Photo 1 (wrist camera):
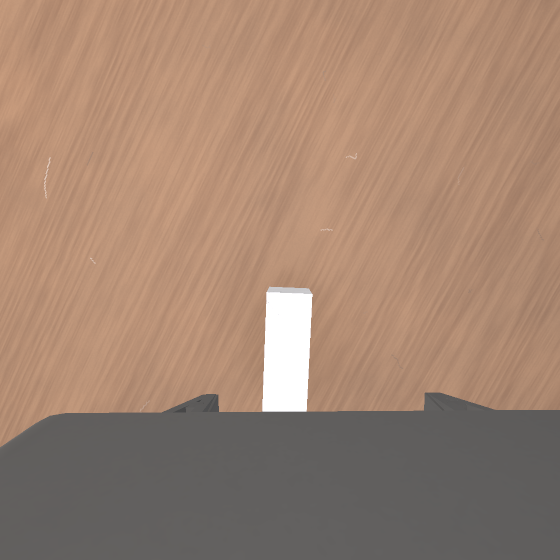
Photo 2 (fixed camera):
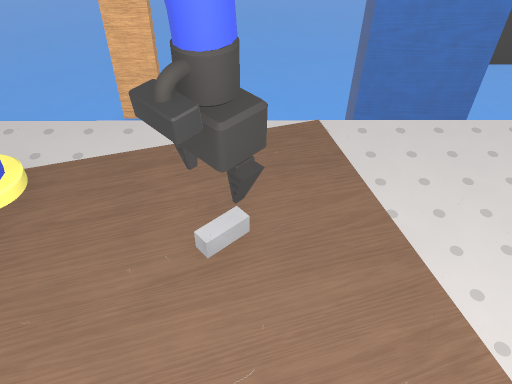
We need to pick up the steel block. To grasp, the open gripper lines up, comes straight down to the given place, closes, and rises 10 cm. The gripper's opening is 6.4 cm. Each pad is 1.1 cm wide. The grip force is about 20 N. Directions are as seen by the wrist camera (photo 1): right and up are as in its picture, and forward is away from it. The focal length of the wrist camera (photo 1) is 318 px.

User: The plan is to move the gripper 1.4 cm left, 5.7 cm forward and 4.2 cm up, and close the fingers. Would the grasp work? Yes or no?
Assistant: No

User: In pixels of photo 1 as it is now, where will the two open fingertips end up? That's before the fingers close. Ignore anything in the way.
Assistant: [212, 277] and [341, 275]

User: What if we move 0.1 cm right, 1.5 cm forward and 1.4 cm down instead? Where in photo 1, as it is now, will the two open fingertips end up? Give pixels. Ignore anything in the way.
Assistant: [230, 433] and [409, 432]

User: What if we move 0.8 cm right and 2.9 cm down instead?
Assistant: [244, 503] and [449, 503]
